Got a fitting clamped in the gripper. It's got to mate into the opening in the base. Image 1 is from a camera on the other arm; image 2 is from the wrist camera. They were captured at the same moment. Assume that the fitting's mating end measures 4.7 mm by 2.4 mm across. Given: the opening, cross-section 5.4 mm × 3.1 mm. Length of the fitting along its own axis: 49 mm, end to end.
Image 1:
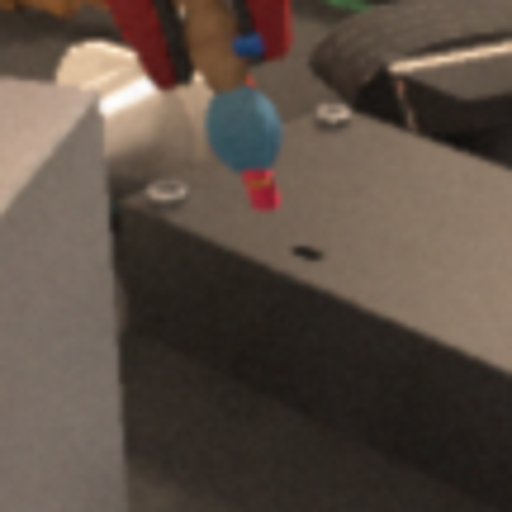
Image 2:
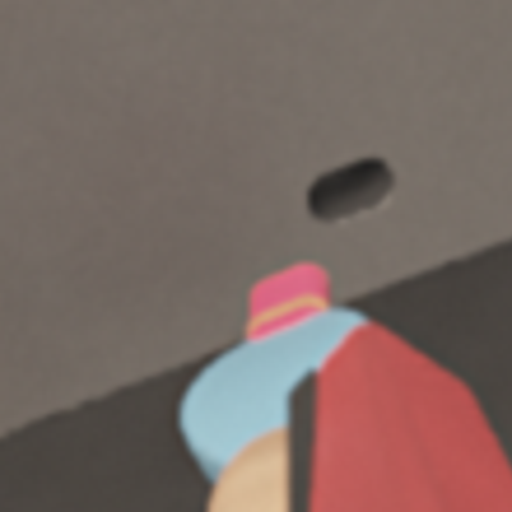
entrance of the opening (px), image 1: (307,253)
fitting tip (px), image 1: (267,207)
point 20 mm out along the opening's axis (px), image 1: (308,130)
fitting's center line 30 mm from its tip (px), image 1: (206,12)
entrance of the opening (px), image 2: (351,190)
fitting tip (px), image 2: (289,290)
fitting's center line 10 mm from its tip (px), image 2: (290,378)
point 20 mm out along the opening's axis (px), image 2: (479,302)
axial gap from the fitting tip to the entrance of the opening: 6 mm
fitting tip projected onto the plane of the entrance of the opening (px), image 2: (257,257)
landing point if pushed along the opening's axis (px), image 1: (267,243)
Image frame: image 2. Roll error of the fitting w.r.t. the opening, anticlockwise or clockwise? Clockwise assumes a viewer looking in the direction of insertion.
anticlockwise
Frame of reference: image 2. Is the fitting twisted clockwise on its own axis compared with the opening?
no
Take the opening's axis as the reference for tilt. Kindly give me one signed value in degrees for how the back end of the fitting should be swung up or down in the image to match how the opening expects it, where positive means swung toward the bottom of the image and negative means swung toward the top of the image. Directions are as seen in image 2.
-8°
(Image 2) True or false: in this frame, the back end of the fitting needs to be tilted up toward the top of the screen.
True
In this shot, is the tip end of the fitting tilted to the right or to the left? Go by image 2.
It's tilted to the right.
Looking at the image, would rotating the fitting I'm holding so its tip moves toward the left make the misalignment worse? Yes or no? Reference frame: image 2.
No
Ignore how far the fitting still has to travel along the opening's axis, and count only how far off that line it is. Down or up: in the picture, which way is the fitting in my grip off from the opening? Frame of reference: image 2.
down
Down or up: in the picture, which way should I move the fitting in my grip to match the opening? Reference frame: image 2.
up
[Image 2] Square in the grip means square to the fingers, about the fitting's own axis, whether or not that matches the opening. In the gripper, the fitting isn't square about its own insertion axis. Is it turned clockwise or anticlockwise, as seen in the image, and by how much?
clockwise, 27°
